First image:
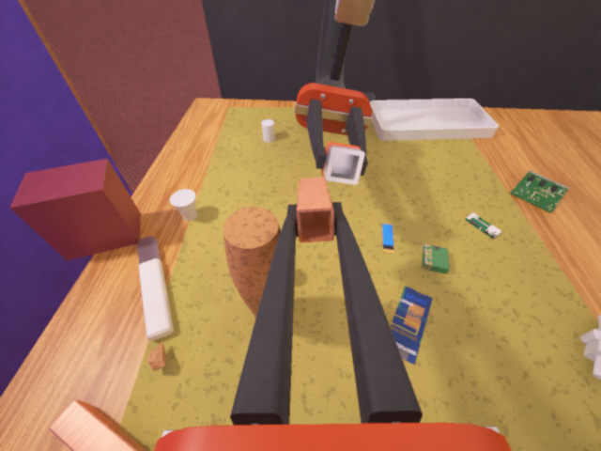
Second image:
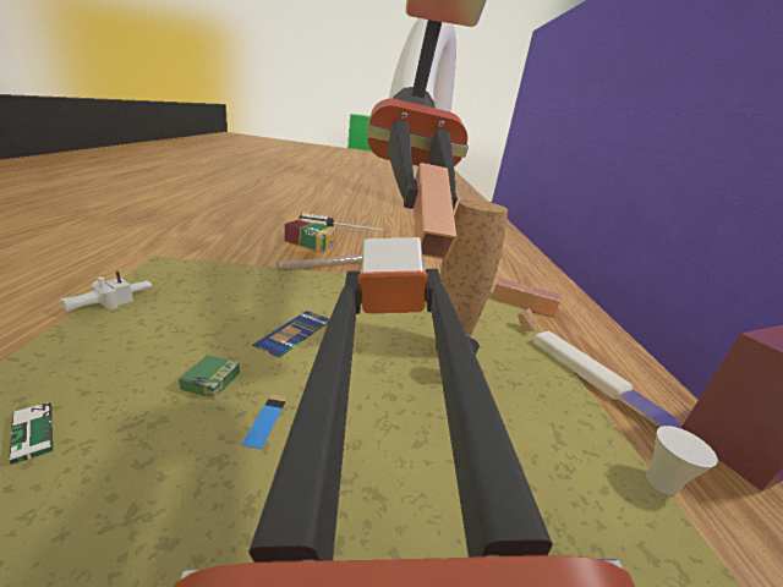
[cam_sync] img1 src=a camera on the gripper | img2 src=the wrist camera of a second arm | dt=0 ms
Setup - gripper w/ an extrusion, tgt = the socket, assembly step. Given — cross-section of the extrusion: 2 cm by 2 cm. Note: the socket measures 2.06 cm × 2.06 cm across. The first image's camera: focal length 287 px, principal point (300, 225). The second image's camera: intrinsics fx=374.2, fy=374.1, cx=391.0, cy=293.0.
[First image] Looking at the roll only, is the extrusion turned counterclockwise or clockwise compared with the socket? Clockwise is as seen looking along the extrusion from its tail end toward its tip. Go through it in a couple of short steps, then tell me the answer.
Across its tip, its midline runs from (299, 191) to (325, 189)
Matched to the socket, that would run from (300, 188) to (325, 192)
So it's rolled about 13° counterclockwise
=> counterclockwise
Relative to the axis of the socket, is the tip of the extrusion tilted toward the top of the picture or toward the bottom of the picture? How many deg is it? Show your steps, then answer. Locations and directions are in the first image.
Tip at (312, 190)
50 mm back along its center line: (314, 214)
If it were straight, that would be at (318, 212)
The difference has a component of 1.9 px toward the bottom of the picture
At about 1.56 px/mm, that's 1.9 / 1.56 = 1.2 mm
Its tail end leans asin(1.2 / 50) = 1° that way, so its tip points toward the top of the picture
=> up, 1 deg
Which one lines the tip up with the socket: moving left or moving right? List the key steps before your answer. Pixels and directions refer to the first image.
Tip at (312, 190), socket at (344, 166)
Gap along the axis ≈ 24.8 mm
Pushed straight in, it lands at (311, 182)
Its miss has a component of 33.3 px left
Scale that way ≈ 1.19 px/mm
Offset = 33.3 / 1.19 = 28.0 mm
=> right
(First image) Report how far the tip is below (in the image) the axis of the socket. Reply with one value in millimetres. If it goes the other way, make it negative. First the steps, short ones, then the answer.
Tip at (312, 190), socket at (344, 166)
Gap along the axis ≈ 24.8 mm
Pushed straight in, it lands at (311, 182)
Its miss has a component of 16.3 px toward the bottom of the picture
Scale that way ≈ 1.19 px/mm
Offset = 16.3 / 1.19 = 13.7 mm
=> 13.7
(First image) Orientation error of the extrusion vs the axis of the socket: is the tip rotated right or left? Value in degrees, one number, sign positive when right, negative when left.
2
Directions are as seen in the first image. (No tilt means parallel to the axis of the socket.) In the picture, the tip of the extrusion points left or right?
right
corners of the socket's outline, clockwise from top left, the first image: (335, 151), (359, 155), (354, 180), (330, 176)
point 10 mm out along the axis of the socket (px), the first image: (347, 168)
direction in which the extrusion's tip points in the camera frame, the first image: [0.02, -0.40, 0.92]
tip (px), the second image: (435, 245)
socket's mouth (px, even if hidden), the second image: (392, 257)
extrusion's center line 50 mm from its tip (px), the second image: (431, 193)
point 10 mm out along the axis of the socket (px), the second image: (391, 243)
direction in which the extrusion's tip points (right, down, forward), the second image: [-0.02, 0.78, -0.62]
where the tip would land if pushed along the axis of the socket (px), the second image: (439, 278)
